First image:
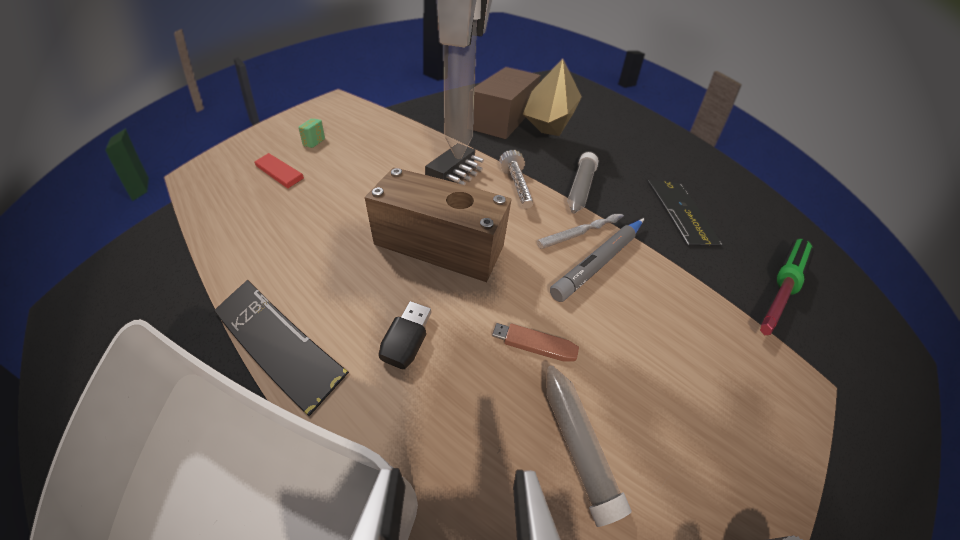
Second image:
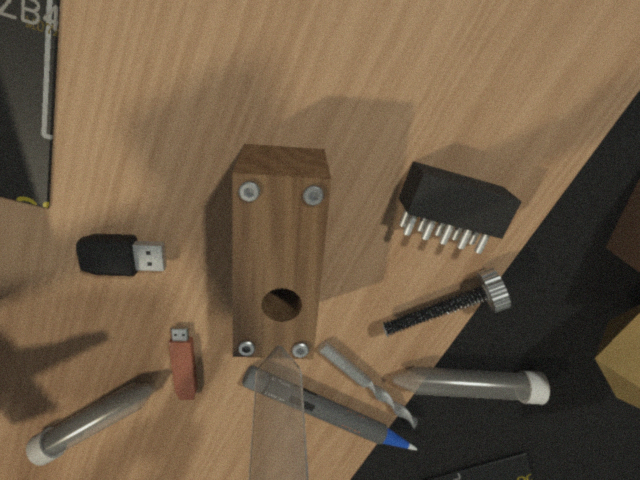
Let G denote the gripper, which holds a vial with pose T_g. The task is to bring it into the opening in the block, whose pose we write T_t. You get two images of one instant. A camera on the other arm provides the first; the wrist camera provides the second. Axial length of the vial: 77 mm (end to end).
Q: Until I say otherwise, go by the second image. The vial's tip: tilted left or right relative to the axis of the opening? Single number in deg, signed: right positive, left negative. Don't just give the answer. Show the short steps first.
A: Tip at [278, 349]
30 mm back along its center line: [278, 425]
If it were straight, that would be at [274, 428]
The difference has a component of 3.5 px right
At about 4.0 px/mm, that's 3.5 / 4.0 = 0.9 mm
Its rear end leans asin(0.9 / 30) = 2° that way, so its tip points left
=> -2

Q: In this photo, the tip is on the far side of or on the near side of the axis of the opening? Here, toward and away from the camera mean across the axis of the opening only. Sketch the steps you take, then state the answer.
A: The second image: tip at [278, 349], opening at [281, 305]
The first image: tip at [458, 157], opening at [460, 200]
Let g be the gap along the axis, d the offset away from the second image's camera, and s the offset to the right in the second image
s ≈ -0.3 mm
In the second image it looks 13.8 mm out along the axis: 0.57 g + 0.82 d = 13.8
In the first image it looks 21.1 mm out along the axis: 0.78 g - 0.22 d + 0.59 s = 21.1
Solving: g = 26.8 mm, d = -1.8 mm
=> near side

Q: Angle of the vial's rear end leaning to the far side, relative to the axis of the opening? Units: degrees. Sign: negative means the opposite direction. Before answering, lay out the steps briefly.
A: Tip at [278, 349]
30 mm back along its center line: [278, 425]
If it were straight, that would be at [274, 428]
The difference has a component of 3.8 px to the near side
At about 2.85 px/mm, that's 3.8 / 2.85 = 1.3 mm
Its rear end leans asin(1.3 / 30) = 2° that way, so its tip points to the far side
=> -2
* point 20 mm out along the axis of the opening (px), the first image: [461, 169]
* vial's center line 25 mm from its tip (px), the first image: [458, 110]
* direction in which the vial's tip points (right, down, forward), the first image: [-0.04, 0.67, 0.74]
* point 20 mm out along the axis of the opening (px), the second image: [280, 340]
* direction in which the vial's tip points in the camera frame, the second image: [-0.07, -0.40, 0.91]
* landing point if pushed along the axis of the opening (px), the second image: [281, 301]
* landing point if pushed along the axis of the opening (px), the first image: [456, 199]

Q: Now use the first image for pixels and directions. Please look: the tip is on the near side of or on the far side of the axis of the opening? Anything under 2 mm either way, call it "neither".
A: neither
